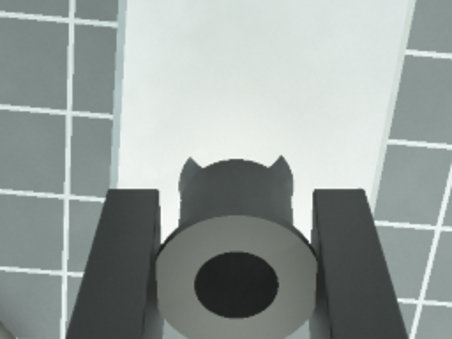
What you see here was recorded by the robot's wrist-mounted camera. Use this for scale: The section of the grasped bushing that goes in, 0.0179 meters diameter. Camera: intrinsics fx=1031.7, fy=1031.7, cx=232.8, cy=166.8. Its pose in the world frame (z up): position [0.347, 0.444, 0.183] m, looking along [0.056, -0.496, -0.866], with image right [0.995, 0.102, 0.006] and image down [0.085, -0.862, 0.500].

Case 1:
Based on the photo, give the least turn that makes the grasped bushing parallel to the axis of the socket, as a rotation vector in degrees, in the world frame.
[-1, 0, 0]
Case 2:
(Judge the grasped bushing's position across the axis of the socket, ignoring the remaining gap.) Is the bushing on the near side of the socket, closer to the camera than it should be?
No
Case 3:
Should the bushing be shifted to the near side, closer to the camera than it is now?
Yes
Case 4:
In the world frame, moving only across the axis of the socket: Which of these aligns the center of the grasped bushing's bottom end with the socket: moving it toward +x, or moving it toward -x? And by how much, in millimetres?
0 mm
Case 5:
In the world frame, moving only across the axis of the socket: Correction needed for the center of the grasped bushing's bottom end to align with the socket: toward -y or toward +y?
+y
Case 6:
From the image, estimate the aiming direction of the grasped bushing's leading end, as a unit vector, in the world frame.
[0.00, 0.02, -1.00]
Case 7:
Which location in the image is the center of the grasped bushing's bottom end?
[236, 207]
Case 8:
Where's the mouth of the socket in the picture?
[236, 187]
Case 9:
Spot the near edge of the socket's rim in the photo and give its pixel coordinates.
[235, 136]
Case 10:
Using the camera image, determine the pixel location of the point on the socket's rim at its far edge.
[237, 235]
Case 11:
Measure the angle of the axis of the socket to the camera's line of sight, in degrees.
31 degrees
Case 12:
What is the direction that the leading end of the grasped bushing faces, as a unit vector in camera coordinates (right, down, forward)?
[0.00, -0.52, 0.86]
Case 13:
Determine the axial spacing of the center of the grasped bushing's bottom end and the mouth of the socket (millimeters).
3 mm
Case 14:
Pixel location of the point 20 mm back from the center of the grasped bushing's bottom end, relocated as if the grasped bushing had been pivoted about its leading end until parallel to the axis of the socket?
[237, 281]
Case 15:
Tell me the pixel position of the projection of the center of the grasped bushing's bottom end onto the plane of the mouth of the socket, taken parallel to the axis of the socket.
[235, 197]
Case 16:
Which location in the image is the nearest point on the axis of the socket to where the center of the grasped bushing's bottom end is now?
[236, 196]
